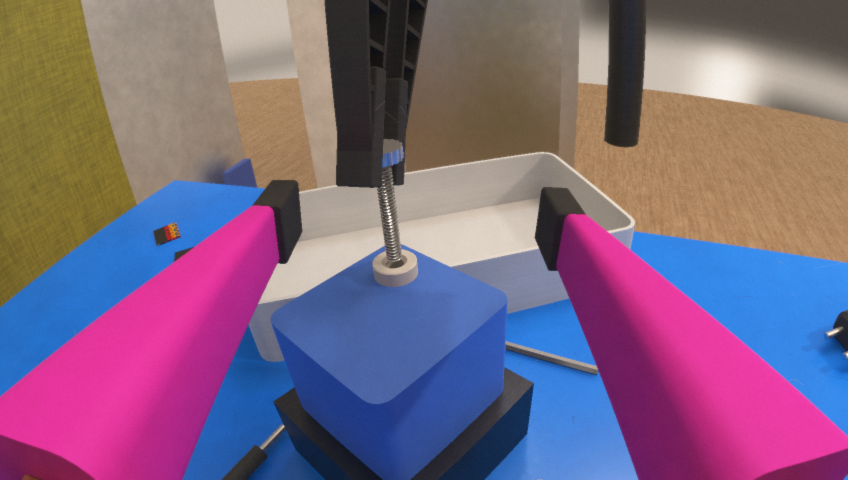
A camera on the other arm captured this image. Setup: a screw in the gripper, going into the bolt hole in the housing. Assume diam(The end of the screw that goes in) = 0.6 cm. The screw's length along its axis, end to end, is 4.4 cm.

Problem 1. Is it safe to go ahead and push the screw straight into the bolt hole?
Yes. It's lined up and straight, so push it straight in.
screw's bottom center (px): [394, 257]
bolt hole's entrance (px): [394, 260]
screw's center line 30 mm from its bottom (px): [385, 184]
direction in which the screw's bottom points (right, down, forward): [0.07, 0.85, 0.53]
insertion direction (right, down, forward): [0.07, 0.85, 0.53]
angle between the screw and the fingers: 24 degrees
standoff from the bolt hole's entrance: 1 mm
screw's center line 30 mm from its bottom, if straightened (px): [384, 184]
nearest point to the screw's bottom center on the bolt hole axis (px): [394, 258]
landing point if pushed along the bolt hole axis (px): [394, 260]
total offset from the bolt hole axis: 0 mm
